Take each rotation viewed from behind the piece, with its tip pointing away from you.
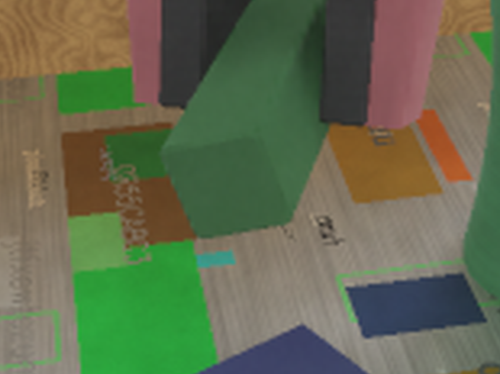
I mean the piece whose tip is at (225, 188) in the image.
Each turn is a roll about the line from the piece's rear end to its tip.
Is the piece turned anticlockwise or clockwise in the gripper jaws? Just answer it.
clockwise
